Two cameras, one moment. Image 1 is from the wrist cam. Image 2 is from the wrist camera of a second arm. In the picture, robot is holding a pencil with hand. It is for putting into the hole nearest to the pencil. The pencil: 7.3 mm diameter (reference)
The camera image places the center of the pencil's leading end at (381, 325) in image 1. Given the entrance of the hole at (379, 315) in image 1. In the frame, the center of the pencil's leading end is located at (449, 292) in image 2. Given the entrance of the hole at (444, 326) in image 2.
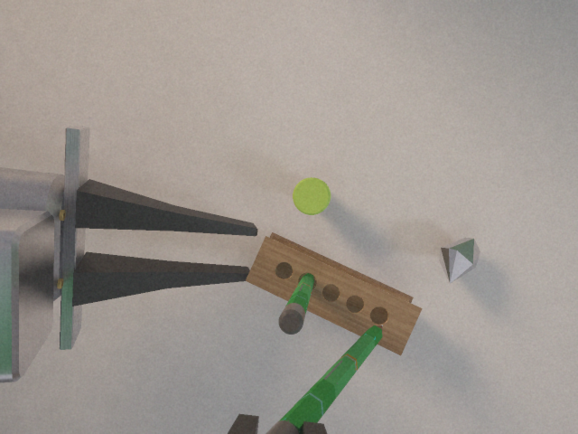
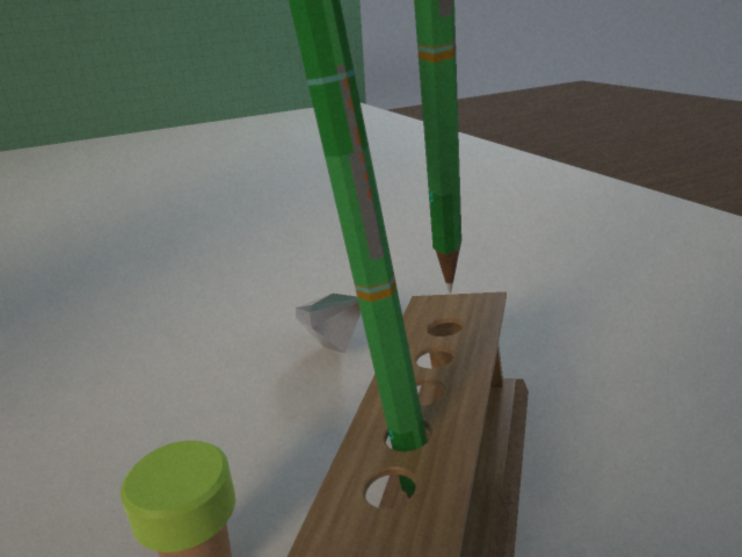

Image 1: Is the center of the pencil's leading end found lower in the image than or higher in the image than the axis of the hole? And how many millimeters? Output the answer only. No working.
lower, 2.7 mm

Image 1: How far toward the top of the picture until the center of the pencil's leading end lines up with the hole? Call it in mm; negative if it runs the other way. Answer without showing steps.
2.7
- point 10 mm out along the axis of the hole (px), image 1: (382, 320)
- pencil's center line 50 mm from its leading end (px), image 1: (356, 354)
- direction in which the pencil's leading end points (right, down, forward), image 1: [0.42, 0.04, 0.91]
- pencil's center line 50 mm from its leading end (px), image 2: (440, 110)
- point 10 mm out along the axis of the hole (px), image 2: (439, 292)
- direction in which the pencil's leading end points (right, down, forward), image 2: [0.13, 0.72, 0.69]
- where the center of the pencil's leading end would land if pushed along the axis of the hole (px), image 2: (455, 324)
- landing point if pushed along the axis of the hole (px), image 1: (379, 321)

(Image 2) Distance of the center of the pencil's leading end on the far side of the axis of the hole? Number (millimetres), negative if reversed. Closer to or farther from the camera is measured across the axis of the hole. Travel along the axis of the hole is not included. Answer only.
0.4

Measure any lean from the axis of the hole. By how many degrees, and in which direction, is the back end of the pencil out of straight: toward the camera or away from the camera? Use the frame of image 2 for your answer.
19°, toward the camera

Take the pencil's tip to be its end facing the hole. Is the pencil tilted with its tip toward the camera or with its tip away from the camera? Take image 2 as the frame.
It's tilted 19° with its tip away from the camera.
